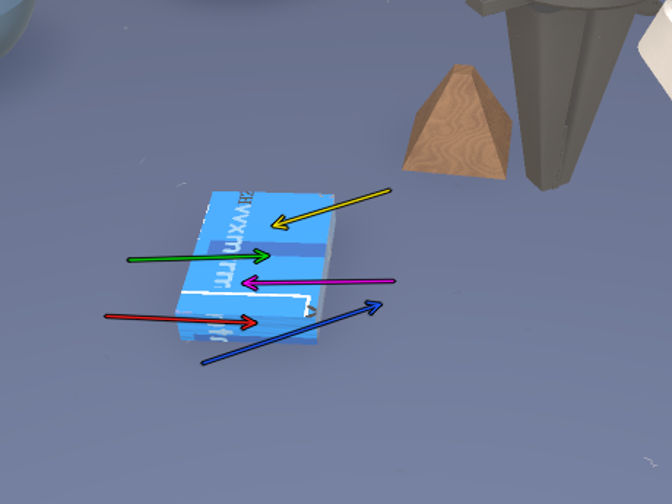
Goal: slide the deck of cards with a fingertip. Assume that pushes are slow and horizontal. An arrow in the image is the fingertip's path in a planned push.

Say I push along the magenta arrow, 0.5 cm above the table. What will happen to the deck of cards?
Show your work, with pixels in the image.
The push goes from [393, 281] to [244, 283].
In the image, it goes mostly left.
The center of mass is at [262, 263]. Projected to the push's height, it's at [262, 268].
The push's line passes below the center of mass.
Pushing left, below the center of mass, turns it clockwise.
Answer: It slides, and turns clockwise by about 30° (seen from above).
